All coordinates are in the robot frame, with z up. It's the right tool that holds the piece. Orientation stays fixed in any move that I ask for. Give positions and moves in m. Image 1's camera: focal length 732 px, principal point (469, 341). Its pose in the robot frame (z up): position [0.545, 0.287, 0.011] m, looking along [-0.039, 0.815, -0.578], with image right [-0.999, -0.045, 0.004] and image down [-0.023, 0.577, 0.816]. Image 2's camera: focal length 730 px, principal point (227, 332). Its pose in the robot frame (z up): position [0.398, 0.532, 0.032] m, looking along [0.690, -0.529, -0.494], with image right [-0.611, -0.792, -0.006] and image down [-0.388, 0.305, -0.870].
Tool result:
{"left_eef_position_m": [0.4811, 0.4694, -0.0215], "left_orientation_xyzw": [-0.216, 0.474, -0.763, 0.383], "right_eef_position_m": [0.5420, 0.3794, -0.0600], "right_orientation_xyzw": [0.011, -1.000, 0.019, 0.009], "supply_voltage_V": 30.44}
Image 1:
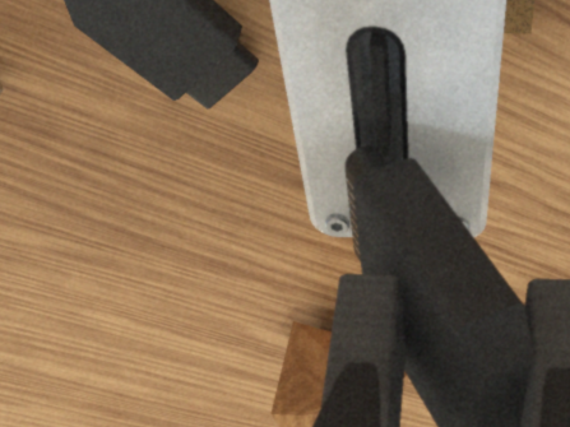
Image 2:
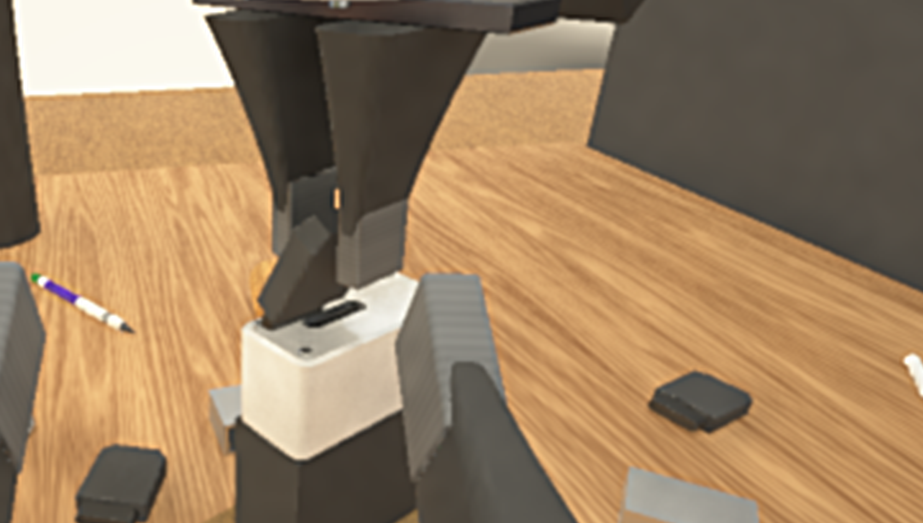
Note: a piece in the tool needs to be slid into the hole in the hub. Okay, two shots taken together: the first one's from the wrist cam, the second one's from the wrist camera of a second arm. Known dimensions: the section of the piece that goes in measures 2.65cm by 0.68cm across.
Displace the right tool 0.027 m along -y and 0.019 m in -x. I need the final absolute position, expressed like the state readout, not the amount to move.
[0.5230, 0.3524, -0.0600]
